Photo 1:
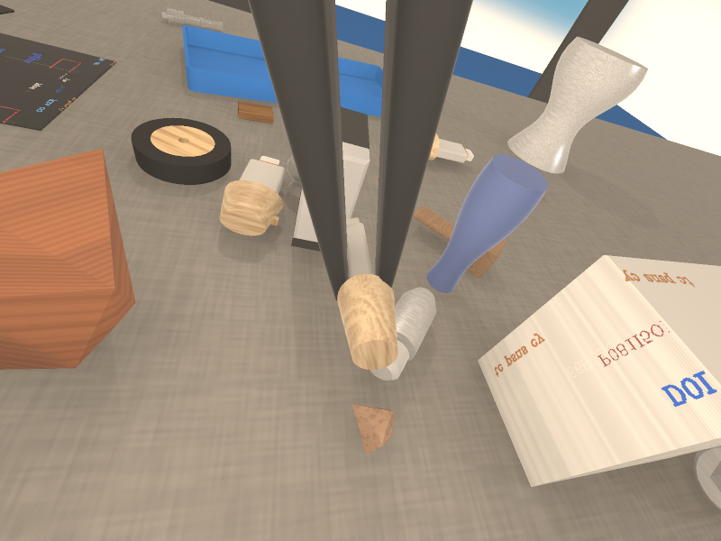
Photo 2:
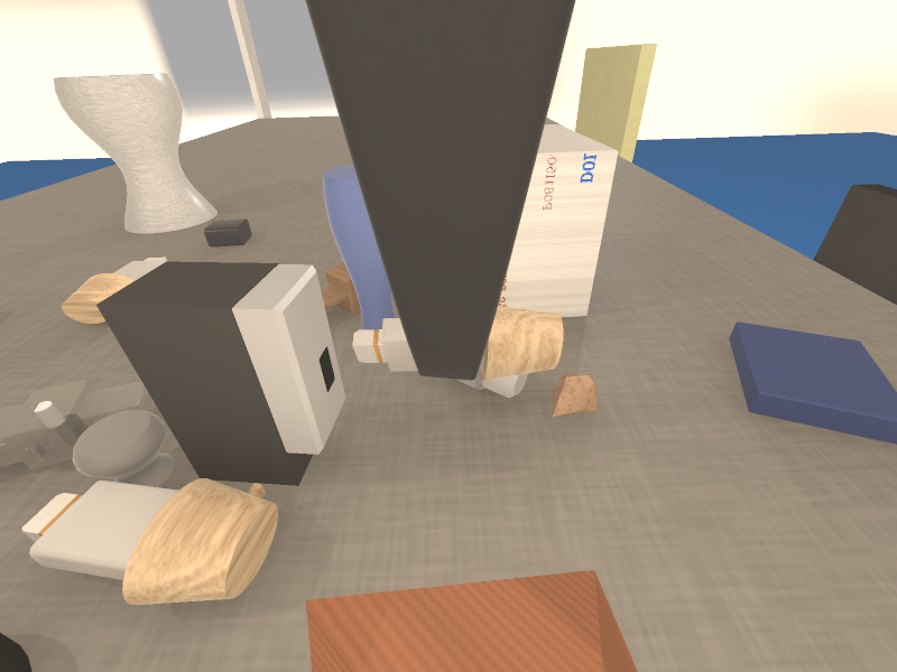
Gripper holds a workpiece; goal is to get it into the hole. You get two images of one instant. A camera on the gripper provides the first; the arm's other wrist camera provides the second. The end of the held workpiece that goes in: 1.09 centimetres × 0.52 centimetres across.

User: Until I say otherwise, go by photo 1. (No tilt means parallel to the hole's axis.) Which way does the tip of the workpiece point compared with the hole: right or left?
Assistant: Left
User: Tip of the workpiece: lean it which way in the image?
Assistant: Right
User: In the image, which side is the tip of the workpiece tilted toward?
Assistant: Left
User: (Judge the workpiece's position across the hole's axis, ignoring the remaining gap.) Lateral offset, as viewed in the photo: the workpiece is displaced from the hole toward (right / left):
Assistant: Right
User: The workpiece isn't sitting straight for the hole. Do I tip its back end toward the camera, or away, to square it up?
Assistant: Toward
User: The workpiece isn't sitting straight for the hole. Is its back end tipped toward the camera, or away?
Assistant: Away
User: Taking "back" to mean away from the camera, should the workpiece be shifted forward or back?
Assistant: forward
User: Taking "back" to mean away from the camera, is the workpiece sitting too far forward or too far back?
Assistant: too far back
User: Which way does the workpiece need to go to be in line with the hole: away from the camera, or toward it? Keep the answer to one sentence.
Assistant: It needs to go toward the camera.
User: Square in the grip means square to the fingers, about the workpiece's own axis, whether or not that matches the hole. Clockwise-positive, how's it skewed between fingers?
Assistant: -7°
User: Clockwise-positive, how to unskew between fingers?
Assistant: +7°
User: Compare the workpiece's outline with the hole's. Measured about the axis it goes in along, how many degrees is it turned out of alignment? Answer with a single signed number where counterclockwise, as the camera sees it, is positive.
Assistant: +24 degrees
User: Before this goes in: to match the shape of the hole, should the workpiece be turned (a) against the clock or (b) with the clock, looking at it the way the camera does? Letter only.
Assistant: b
